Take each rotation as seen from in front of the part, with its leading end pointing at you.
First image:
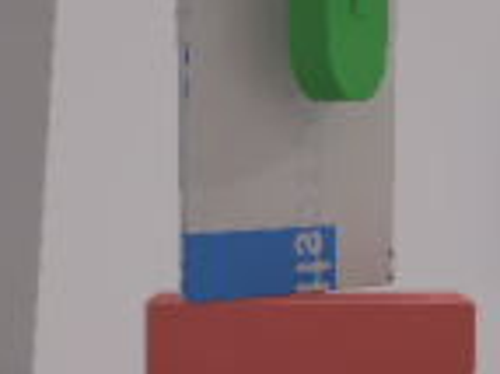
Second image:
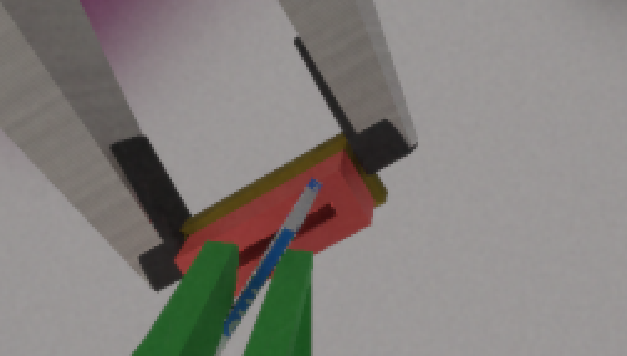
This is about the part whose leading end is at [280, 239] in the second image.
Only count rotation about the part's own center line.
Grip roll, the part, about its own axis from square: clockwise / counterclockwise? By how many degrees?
Counterclockwise, 26°

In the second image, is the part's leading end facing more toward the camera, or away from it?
Away

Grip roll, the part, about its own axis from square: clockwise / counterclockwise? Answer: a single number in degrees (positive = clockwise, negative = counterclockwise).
-26
